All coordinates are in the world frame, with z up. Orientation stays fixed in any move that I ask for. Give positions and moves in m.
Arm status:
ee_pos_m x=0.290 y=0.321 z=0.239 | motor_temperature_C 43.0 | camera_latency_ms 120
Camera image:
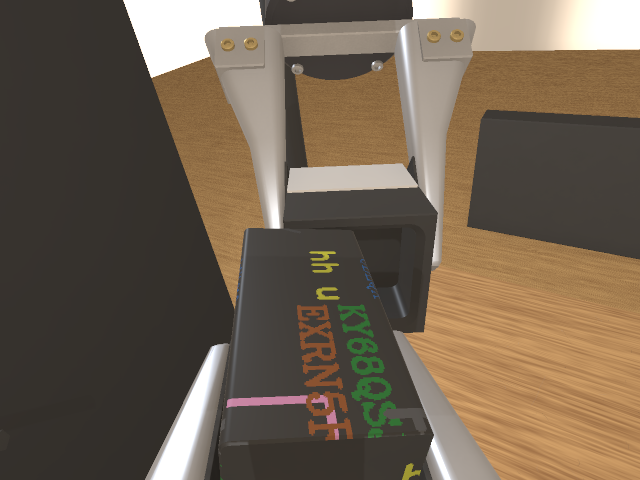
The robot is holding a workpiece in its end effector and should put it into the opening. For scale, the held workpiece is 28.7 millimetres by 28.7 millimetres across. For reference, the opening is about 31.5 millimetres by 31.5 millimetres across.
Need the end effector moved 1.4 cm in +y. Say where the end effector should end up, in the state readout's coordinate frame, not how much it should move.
x=0.290 y=0.335 z=0.239
